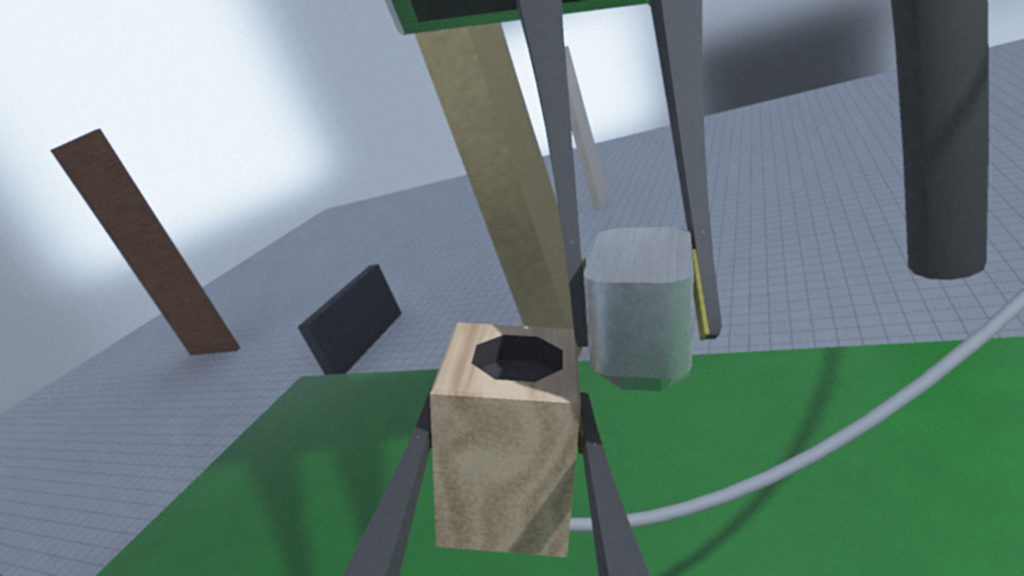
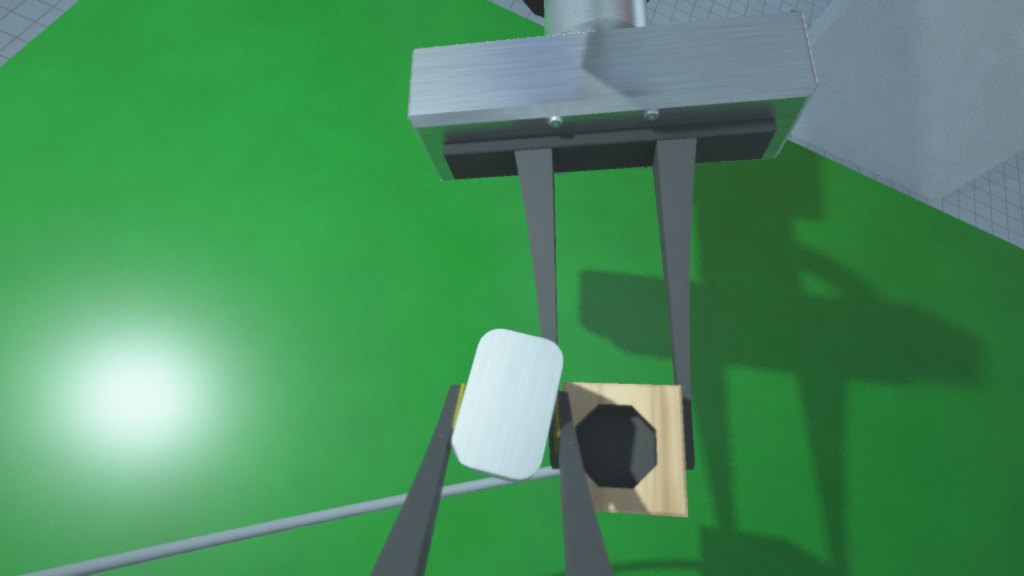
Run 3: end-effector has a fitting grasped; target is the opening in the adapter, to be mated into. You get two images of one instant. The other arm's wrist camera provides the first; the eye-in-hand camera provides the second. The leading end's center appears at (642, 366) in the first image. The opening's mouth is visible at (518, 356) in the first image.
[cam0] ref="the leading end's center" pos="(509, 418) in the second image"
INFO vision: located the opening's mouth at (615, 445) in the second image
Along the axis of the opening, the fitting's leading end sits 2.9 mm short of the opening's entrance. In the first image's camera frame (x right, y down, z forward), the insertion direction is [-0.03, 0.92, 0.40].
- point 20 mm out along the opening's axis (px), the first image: (520, 287)
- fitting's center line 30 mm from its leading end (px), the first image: (640, 253)
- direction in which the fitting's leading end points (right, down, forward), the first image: [0.11, 0.91, 0.39]
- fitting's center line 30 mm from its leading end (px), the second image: (509, 400)
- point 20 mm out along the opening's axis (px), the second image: (618, 436)
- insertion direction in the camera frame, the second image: [0.13, 0.37, 0.92]
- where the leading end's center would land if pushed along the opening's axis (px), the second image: (510, 420)
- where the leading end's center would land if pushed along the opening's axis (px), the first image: (641, 376)

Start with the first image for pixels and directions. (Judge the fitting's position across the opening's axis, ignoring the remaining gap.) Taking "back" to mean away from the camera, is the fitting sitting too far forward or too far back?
too far forward

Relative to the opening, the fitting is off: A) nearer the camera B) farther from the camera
A

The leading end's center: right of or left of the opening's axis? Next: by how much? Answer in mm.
right, 31.8 mm

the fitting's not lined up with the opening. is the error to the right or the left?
to the right
